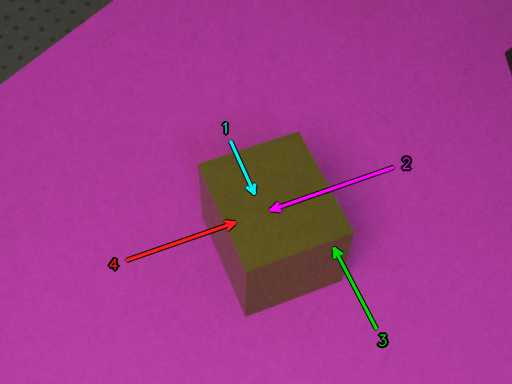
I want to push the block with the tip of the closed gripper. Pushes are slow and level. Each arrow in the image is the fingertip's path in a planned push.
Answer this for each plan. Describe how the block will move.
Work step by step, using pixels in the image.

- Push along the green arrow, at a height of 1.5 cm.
Center of mass: [272, 224]
Path: [376, 328] to [334, 248]
Looking along the push, its line passes 2.2 cm right of the center of mass.
Pushing on the right turns it counterclockwise.
Answer: It slides, and turns counterclockwise by about 15° (seen from above).
